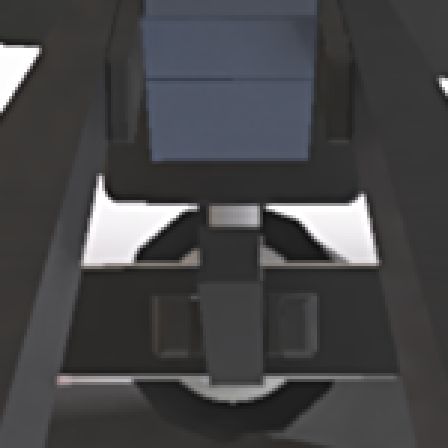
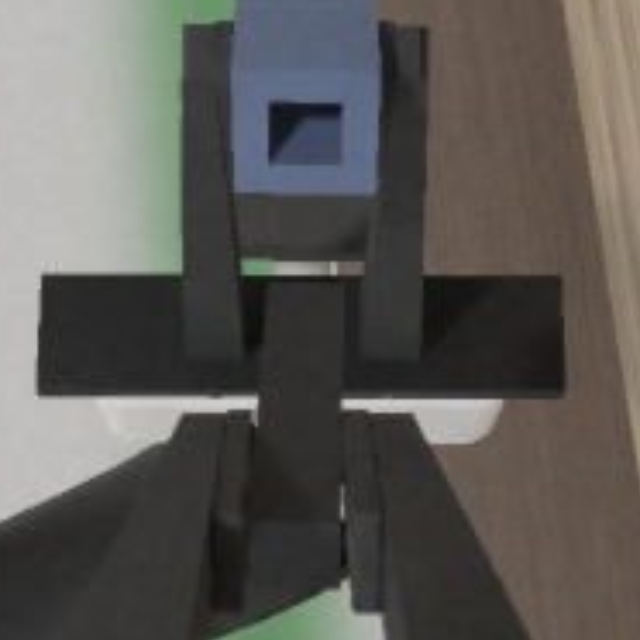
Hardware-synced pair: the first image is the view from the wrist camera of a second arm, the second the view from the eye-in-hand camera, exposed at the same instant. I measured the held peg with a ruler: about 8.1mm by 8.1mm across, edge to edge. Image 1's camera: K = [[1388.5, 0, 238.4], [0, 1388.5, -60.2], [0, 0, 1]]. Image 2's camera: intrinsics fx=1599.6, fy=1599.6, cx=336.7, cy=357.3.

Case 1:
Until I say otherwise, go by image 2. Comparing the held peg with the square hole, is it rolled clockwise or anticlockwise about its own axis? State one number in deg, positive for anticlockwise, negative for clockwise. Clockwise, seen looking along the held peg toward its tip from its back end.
1

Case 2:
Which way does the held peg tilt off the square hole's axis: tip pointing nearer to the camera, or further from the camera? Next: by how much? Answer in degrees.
5° further

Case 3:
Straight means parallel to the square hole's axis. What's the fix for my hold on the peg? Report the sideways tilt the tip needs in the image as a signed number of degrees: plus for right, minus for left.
-2°

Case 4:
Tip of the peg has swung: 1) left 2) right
2

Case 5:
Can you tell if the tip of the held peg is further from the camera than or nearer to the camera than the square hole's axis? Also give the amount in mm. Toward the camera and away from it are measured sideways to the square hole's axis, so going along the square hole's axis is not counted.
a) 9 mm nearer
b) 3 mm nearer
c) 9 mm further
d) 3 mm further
d

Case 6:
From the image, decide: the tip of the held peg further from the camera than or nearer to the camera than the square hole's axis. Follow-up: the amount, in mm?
3 mm further

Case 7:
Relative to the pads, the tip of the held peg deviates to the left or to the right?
right
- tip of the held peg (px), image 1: (229, 253)
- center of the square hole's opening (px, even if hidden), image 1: (229, 97)
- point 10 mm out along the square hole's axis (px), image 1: (229, 146)
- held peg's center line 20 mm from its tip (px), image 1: (233, 315)
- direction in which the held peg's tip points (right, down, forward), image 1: [-0.03, -0.61, -0.79]
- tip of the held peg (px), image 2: (306, 314)
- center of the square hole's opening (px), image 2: (305, 134)
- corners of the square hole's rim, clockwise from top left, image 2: (267, 102), (343, 102), (341, 165), (268, 164)
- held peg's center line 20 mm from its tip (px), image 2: (300, 433)
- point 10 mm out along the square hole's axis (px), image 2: (305, 183)
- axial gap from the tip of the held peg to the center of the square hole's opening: 29 mm
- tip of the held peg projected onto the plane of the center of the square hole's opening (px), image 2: (306, 158)
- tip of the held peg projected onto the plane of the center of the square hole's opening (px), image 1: (229, 121)
